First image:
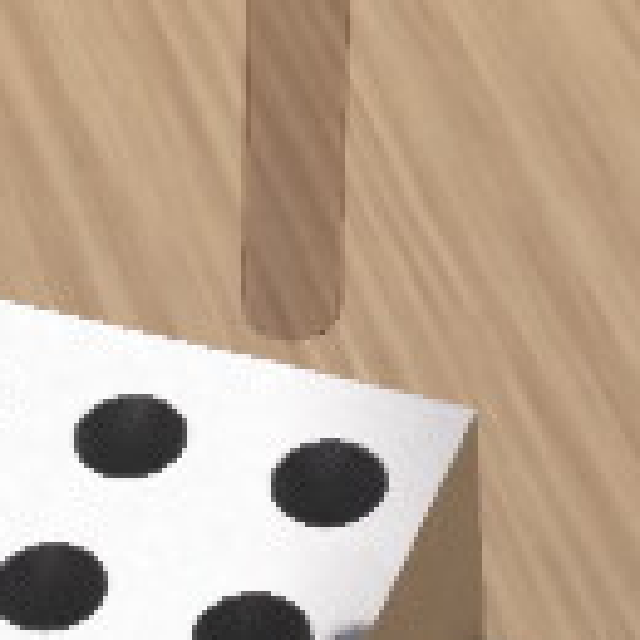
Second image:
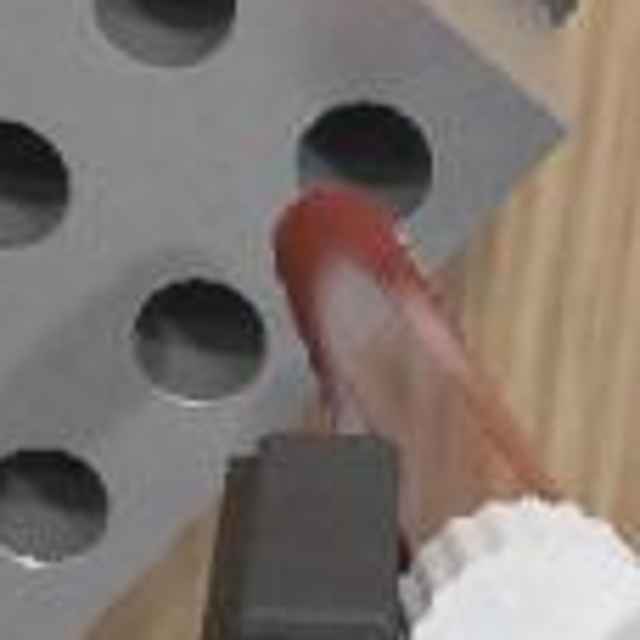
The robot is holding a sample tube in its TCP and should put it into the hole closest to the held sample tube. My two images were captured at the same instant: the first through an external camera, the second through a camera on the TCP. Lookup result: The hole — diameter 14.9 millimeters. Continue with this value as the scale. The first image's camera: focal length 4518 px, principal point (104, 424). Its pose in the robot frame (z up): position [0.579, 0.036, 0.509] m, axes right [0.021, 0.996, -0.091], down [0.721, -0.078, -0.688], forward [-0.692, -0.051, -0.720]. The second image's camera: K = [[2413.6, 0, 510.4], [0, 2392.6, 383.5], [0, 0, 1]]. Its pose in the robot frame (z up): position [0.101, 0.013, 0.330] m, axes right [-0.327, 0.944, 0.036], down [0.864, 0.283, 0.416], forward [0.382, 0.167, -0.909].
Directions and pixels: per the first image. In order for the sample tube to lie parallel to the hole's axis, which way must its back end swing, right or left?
left
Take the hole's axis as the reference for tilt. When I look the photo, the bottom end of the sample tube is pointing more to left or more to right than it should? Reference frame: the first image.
left
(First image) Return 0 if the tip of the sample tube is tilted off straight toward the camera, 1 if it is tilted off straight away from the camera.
0
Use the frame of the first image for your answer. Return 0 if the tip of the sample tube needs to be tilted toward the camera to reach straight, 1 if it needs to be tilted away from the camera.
1
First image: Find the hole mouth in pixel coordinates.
(328, 482)
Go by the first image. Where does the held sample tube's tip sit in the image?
(291, 316)
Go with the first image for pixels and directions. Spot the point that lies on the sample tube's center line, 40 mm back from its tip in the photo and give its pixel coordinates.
(296, 36)
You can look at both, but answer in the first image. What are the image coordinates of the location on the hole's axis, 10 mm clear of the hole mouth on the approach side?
(323, 429)
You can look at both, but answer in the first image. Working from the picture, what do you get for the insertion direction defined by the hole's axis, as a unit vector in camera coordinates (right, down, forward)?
[0.09, 0.69, 0.72]
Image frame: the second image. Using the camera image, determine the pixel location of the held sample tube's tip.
(333, 247)
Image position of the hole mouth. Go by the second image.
(363, 168)
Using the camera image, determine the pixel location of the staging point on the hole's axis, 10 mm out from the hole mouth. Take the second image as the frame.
(362, 200)
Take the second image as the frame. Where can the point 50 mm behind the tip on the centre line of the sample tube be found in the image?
(404, 390)
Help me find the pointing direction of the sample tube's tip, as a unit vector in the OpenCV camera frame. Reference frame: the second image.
[-0.18, -0.27, 0.95]
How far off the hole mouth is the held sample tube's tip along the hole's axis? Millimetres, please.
29.2 mm
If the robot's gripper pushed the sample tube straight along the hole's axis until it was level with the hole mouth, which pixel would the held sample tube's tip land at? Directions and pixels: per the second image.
(341, 148)
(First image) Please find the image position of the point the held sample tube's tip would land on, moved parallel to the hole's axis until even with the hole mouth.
(304, 476)
